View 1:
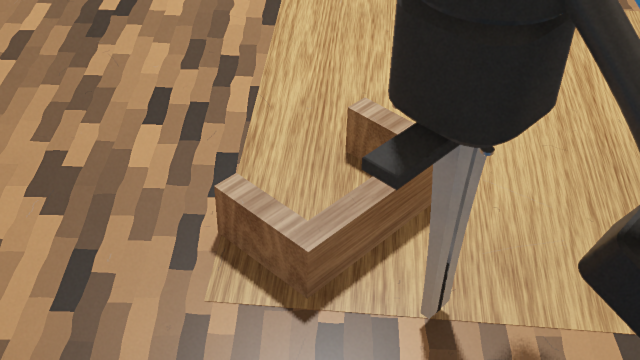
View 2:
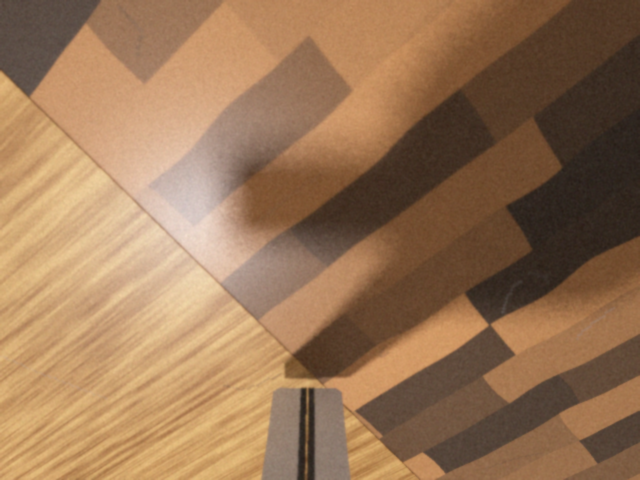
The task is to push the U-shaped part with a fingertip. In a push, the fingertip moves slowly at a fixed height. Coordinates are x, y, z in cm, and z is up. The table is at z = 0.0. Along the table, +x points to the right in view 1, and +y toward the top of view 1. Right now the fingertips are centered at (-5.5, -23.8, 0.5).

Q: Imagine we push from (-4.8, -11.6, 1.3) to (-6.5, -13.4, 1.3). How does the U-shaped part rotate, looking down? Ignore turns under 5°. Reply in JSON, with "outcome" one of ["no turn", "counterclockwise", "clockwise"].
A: {"outcome": "no turn"}
